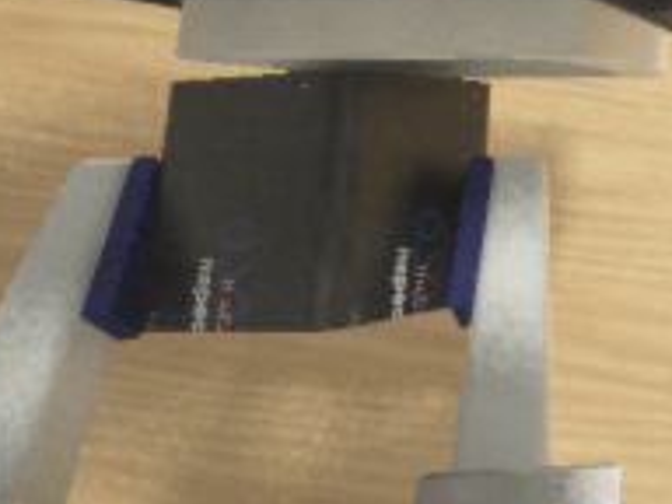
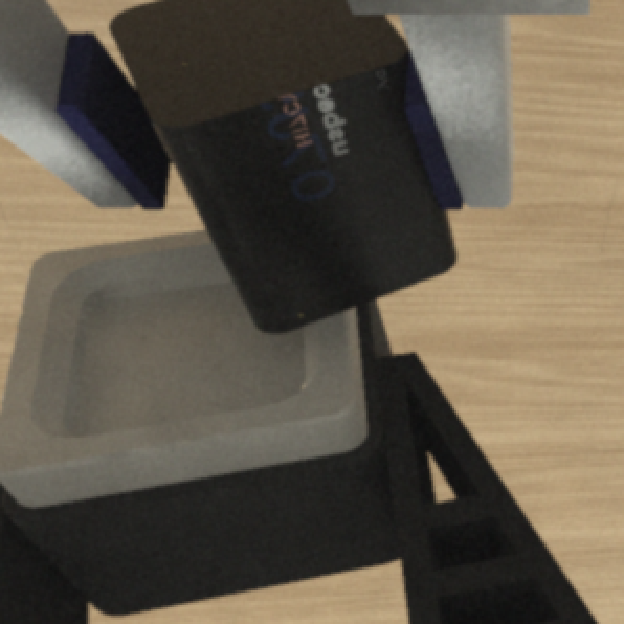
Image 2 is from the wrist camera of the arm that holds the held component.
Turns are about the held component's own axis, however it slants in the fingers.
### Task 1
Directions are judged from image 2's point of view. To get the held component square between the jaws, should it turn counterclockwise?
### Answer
No
